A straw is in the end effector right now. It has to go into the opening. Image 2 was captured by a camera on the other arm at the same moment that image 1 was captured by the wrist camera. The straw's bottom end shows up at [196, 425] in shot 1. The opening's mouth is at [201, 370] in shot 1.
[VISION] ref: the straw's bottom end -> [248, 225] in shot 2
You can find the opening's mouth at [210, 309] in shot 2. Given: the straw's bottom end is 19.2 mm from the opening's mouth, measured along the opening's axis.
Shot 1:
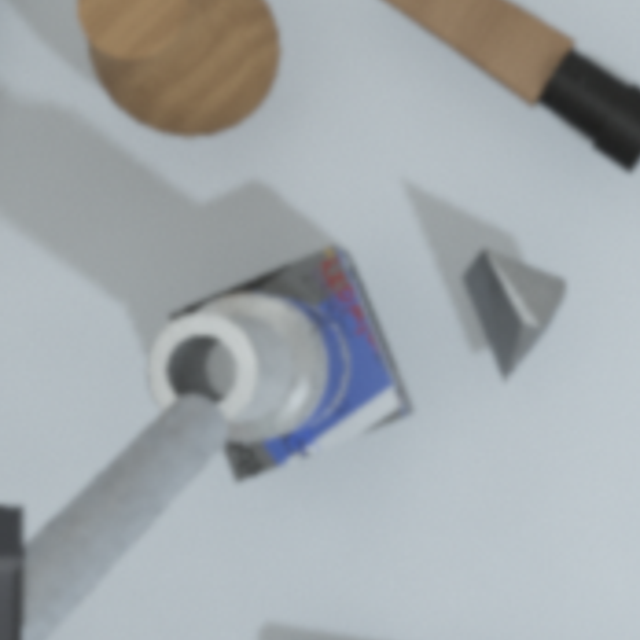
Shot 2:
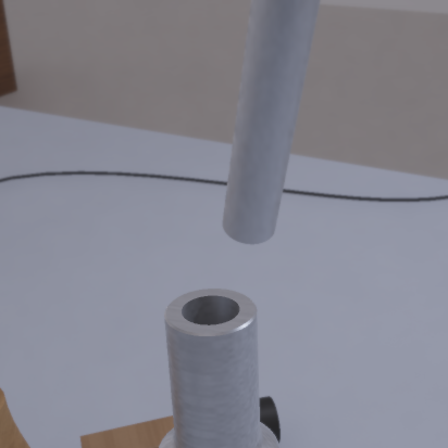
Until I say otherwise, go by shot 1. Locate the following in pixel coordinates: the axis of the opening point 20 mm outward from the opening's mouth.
[172, 372]
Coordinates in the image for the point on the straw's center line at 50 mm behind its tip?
[46, 580]
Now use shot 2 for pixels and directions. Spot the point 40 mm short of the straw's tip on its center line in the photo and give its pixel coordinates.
[280, 32]
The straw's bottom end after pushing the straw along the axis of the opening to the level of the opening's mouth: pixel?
[251, 315]
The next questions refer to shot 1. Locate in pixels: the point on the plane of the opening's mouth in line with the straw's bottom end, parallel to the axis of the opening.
[223, 419]
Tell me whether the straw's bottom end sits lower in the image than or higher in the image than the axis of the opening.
lower
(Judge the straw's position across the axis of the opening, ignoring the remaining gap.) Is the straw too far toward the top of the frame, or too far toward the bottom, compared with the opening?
Too far toward the bottom
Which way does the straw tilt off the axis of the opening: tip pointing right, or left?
right
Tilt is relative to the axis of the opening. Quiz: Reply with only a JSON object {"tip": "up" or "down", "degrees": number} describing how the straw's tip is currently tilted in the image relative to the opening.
{"tip": "up", "degrees": 19.1}
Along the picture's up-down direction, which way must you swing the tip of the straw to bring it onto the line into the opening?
Downward
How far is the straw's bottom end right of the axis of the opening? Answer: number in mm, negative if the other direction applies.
3
